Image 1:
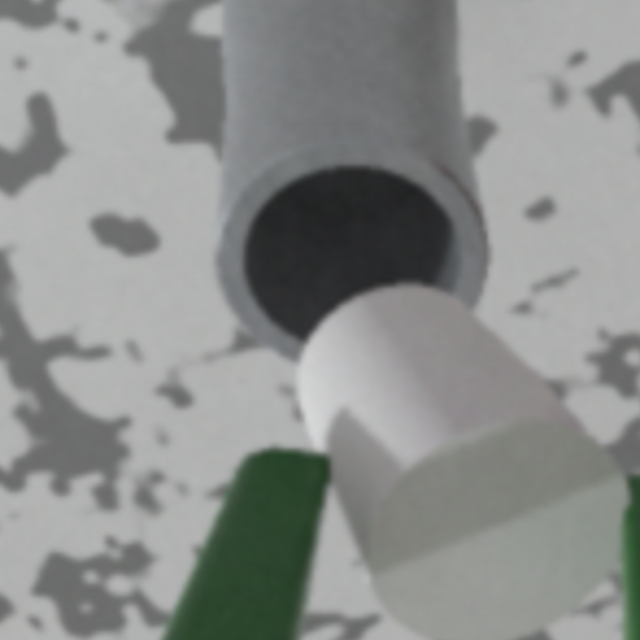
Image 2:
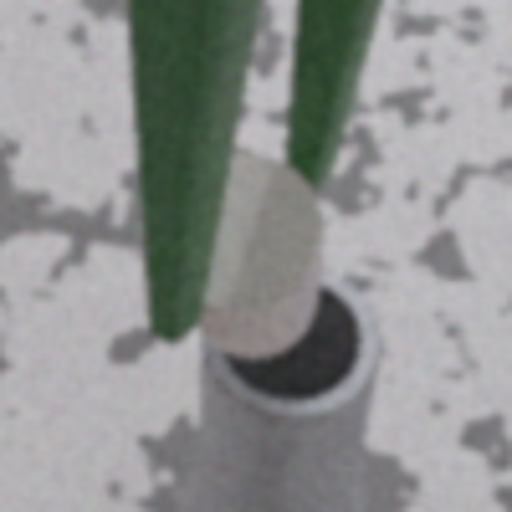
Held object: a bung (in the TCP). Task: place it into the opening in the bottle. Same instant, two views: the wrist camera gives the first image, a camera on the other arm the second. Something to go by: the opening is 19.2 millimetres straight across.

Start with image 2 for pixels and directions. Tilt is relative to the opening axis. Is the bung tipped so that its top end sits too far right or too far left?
left
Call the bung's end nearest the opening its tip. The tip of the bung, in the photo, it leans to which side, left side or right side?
right
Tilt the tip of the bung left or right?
Left
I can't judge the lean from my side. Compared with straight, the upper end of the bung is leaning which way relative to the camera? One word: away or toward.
toward
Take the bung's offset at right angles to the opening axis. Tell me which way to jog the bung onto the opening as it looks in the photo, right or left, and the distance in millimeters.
Right, 5.7 millimeters
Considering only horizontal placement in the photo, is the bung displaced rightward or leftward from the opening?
It's displaced leftward.
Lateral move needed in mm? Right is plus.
5.7 mm
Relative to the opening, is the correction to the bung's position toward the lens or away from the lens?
Away from the lens
